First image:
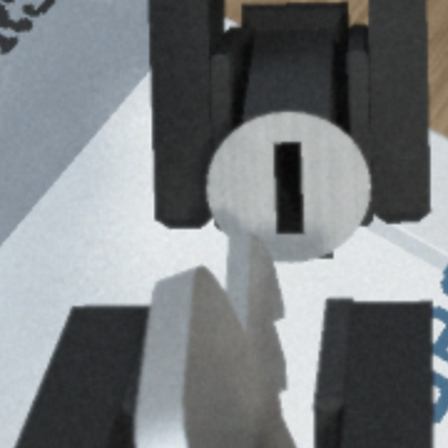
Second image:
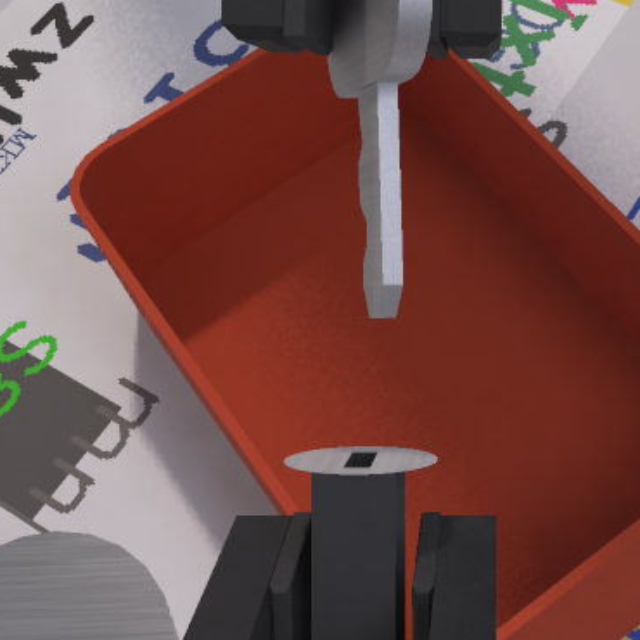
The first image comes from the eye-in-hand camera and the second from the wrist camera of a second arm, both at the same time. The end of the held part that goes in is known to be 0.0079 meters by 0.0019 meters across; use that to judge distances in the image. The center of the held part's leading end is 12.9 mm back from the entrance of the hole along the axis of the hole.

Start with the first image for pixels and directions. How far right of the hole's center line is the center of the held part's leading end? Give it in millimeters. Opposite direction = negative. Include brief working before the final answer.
Tip at (258, 258), hole at (288, 188)
Gap along the axis ≈ 12.9 mm
Pushed straight in, it lands at (266, 192)
Its miss has a component of 21.9 px left
Scale that way ≈ 11.74 px/mm
Offset = 21.9 / 11.74 = 1.9 mm
Answer: -1.9
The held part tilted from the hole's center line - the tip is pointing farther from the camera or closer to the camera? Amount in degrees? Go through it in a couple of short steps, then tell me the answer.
Tip at (258, 258)
20 mm back along its center line: (254, 394)
If it were straight, that would be at (244, 382)
The difference has a component of 10.9 px farther from the camera
At about 12.88 px/mm, that's 10.9 / 12.88 = 0.8 mm
Its rear end leans asin(0.8 / 20) = 2° that way, so its tip points closer to the camera
Answer: Closer, 2°
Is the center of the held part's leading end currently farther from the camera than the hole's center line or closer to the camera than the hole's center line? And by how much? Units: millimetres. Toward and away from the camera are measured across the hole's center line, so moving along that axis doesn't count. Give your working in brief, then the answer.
The first image: tip at (258, 258), hole at (288, 188)
The second image: tip at (382, 317), hole at (361, 460)
Let g be the gap along the axis, d the offset away from the first image's camera, and s the offset to the right in the first image
s ≈ -1.9 mm
In the first image it looks 5.7 mm out along the axis: 0.4 g + 0.92 d + 0.01 s = 5.7
In the second image it looks 12.7 mm out along the axis: 0.98 g + 0.17 d + 0.04 s = 12.7
Solving: g = 12.9 mm, d = 0.6 mm
Answer: Farther, 0.6 mm
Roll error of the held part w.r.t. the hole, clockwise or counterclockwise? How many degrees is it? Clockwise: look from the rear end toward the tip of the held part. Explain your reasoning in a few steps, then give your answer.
Across its tip, its midline runs from (248, 262) to (269, 254)
Matched to the hole, that would run from (247, 258) to (270, 257)
So it's rolled about 20° counterclockwise
Answer: Counterclockwise, 20°
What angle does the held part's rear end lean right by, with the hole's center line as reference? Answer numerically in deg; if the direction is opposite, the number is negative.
2
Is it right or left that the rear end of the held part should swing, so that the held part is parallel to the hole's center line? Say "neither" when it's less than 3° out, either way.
neither
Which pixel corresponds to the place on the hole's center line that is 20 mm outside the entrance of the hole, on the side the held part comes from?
(279, 294)
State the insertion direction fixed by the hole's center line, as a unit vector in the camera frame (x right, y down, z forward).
[-0.04, -0.27, 0.96]
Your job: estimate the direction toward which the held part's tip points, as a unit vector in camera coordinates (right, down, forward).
[-0.07, -0.31, 0.95]
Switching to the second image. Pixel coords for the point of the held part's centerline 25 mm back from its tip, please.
(375, 45)
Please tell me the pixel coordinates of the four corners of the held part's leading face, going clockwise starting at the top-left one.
(369, 317), (389, 316), (395, 317), (376, 318)
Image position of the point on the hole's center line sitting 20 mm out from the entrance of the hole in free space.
(361, 240)
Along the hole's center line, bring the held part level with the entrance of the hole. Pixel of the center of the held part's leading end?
(382, 459)
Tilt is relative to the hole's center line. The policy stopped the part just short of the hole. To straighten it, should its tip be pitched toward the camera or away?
Its tip should be pitched away from the camera.
